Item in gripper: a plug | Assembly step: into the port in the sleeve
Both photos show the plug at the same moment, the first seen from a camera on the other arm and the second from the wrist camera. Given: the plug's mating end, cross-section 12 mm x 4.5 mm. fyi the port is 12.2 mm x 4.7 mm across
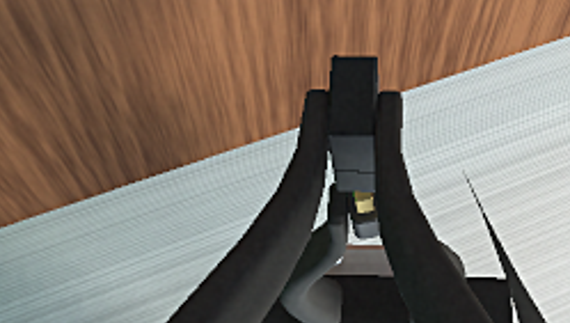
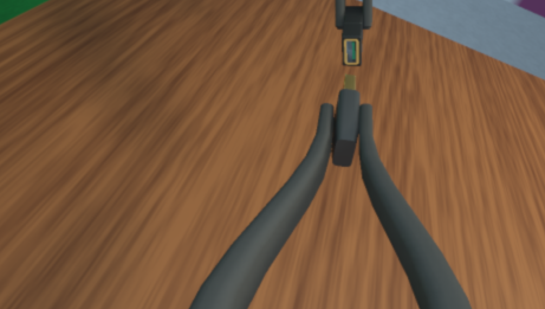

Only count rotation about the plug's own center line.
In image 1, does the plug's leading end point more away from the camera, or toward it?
Toward

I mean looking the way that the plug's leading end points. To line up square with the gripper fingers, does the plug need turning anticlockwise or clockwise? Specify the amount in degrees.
Anticlockwise, 10°
